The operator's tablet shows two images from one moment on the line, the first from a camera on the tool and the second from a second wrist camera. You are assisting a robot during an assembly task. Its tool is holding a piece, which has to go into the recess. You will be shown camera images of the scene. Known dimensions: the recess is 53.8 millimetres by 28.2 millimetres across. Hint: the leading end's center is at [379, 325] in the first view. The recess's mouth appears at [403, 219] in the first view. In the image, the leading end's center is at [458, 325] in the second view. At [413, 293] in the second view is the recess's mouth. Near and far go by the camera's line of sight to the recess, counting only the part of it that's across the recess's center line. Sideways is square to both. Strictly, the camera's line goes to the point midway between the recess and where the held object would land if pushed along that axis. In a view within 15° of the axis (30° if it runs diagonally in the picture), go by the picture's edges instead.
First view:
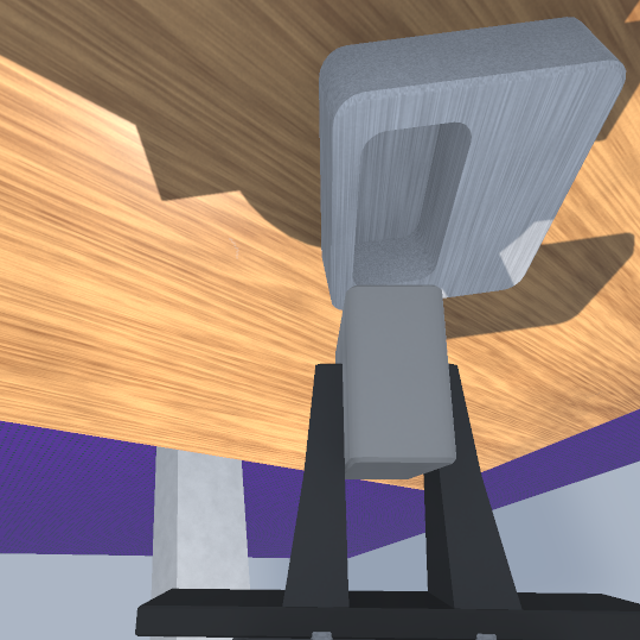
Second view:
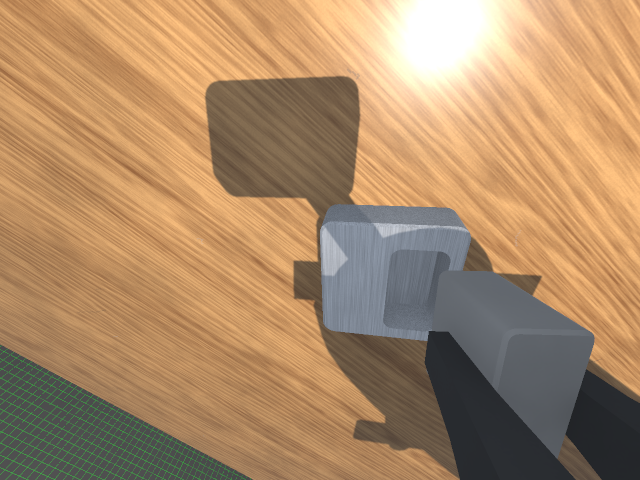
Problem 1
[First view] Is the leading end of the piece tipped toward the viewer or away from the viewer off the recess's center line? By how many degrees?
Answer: Toward, 11 degrees
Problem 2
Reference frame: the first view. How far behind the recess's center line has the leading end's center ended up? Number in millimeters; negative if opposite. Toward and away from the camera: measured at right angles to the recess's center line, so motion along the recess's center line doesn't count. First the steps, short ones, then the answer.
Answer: The first view: leading end at [379, 325], recess at [403, 219]
The second view: leading end at [458, 325], recess at [413, 293]
Let g be the gap along the axis, d the offset away from the first view's camera, and s the offset to the right in the first view
s ≈ -15.2 mm
In the first view it looks 23.3 mm out along the axis: 0.69 g + 0.73 d + 0.06 s = 23.3
In the second view it looks 14.5 mm out along the axis: 0.65 g - 0.76 d + 0.04 s = 14.5
Solving: g = 29.5 mm, d = 5.3 mm
So: 5.3
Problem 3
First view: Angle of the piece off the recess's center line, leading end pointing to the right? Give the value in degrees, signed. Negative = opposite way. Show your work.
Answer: Leading end at [379, 325]
30 mm back along its center line: [384, 432]
If it were straight, that would be at [406, 421]
The difference has a component of 26.1 px to the left
At about 4.0 px/mm, that's 26.1 / 4.0 = 6.5 mm
Its back end leans asin(6.5 / 30) = 13° that way, so its leading end points to the right
So: 13
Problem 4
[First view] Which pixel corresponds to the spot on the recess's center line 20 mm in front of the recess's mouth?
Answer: [421, 268]
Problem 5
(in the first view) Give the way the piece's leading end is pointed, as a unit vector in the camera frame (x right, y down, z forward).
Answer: [0.01, -0.96, 0.27]
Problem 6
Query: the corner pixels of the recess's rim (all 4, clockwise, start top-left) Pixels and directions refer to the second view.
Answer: [391, 248], [452, 252], [433, 332], [382, 327]
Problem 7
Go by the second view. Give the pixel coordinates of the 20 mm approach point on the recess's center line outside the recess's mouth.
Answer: [419, 322]
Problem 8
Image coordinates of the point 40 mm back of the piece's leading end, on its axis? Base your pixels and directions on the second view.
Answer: [531, 410]
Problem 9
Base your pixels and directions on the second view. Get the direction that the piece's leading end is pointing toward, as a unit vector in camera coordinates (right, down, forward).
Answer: [0.02, -0.26, 0.97]
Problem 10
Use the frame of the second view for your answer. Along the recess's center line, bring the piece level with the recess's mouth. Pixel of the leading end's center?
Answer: [442, 280]
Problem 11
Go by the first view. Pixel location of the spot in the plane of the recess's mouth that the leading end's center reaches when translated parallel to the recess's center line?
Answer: [359, 251]
